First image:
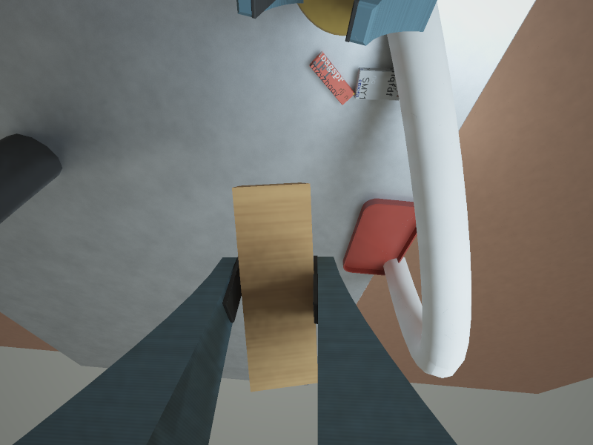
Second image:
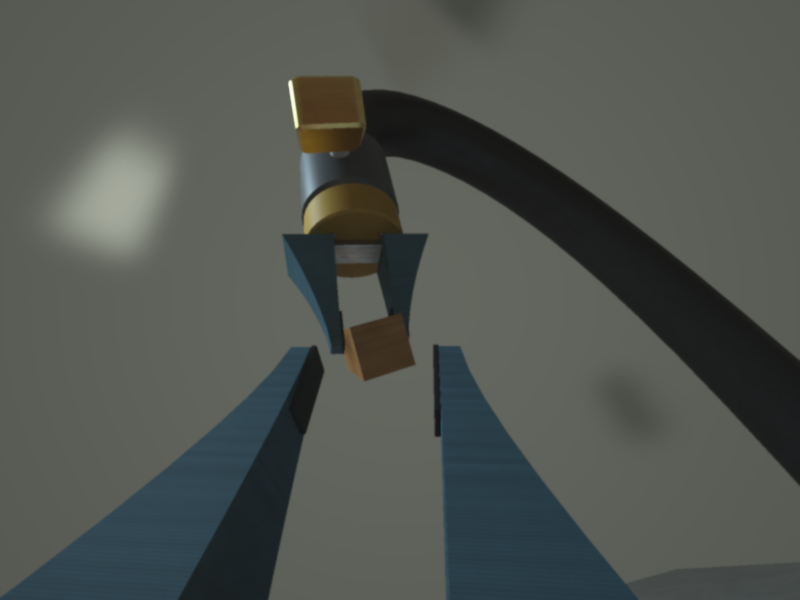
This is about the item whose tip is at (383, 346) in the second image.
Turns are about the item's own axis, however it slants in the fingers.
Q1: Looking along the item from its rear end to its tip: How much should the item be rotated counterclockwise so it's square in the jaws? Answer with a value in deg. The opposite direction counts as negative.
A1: 11.8
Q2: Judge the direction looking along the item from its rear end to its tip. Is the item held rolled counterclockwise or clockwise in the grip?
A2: clockwise
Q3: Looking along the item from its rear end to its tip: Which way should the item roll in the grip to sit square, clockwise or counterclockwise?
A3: counterclockwise
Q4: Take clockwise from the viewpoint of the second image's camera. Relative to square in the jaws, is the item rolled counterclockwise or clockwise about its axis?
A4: counterclockwise
